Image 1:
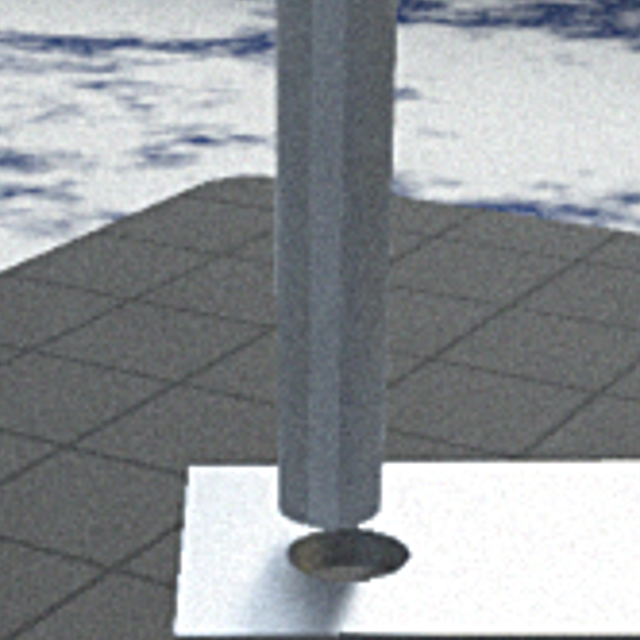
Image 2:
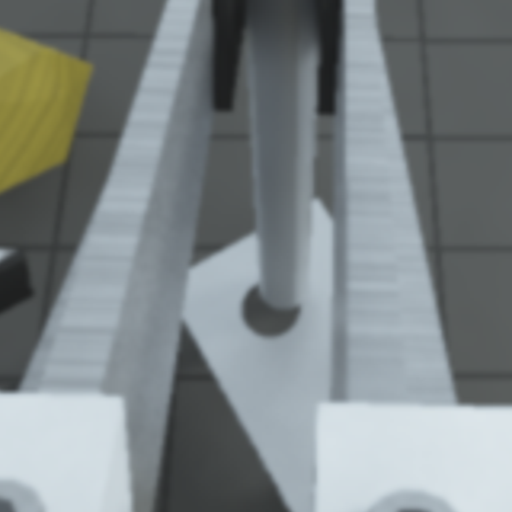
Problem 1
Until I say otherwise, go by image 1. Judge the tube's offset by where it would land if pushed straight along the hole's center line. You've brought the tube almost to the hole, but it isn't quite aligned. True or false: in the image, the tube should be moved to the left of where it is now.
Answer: False
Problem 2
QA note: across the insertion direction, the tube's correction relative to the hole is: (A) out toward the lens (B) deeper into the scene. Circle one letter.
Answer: A
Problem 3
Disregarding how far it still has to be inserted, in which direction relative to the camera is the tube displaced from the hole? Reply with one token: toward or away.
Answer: away
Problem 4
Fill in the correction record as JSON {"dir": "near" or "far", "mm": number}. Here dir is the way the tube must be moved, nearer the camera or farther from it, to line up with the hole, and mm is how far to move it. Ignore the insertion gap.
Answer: {"dir": "near", "mm": 4}
